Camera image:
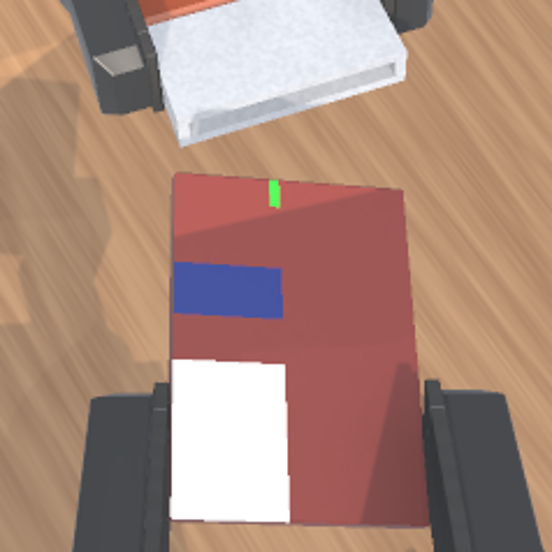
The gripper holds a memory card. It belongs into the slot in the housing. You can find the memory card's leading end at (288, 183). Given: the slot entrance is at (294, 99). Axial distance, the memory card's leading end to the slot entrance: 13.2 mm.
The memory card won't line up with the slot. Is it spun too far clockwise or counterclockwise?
It's spun 14° too far clockwise.
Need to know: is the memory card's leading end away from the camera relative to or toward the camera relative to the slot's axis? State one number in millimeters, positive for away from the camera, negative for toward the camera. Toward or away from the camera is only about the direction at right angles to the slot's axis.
-5.8
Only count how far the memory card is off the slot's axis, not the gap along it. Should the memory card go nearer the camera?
No
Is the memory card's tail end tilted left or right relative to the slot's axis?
Left
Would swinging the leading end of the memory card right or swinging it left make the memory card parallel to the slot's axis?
Left
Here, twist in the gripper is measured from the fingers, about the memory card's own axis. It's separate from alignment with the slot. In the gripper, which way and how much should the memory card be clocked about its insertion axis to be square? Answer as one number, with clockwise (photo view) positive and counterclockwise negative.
-14°
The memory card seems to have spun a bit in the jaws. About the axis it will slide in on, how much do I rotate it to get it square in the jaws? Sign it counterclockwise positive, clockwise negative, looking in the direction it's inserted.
14°
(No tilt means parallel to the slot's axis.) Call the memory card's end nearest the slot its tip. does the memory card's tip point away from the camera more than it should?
no
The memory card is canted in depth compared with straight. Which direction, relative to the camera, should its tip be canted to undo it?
Away from the camera
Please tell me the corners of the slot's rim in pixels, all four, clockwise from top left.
(188, 123), (395, 61), (394, 76), (190, 137)
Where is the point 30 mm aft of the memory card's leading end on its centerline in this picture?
(299, 500)
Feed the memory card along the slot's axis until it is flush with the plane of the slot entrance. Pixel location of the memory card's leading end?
(247, 86)
